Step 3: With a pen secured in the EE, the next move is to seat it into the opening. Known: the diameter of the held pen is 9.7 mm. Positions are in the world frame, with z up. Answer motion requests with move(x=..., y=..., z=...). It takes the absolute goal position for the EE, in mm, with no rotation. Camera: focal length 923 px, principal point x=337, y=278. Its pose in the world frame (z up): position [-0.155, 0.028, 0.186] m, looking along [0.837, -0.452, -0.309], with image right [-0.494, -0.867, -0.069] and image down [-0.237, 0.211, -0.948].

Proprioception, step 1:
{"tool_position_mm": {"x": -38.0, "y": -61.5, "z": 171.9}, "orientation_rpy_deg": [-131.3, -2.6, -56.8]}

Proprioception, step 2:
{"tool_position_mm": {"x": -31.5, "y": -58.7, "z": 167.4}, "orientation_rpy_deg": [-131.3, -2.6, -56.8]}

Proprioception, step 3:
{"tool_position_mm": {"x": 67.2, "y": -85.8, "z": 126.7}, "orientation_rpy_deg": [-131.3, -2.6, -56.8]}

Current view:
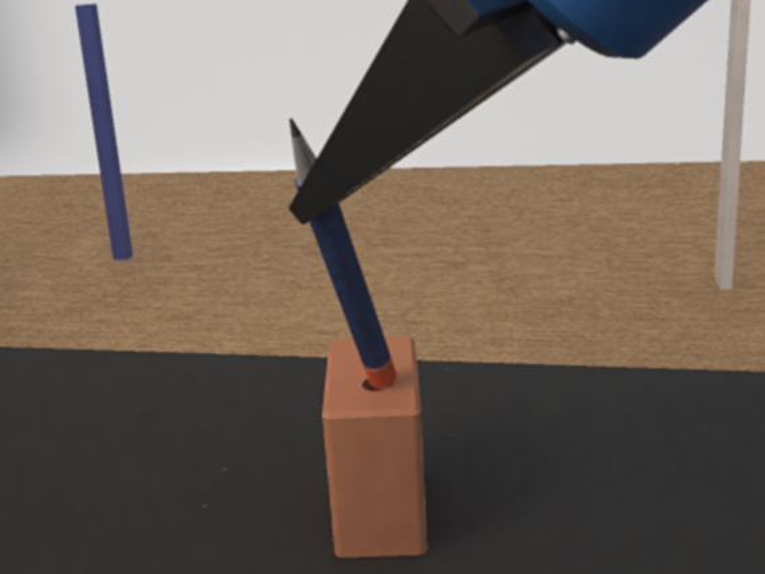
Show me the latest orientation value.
[-131.3, -2.6, -56.8]
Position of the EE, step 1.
{"x": -38.0, "y": -61.5, "z": 171.9}
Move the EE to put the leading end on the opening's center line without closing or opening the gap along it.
move(x=69.0, y=-84.5, z=126.8)
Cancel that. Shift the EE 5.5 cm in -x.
move(x=12.2, y=-85.8, z=126.7)
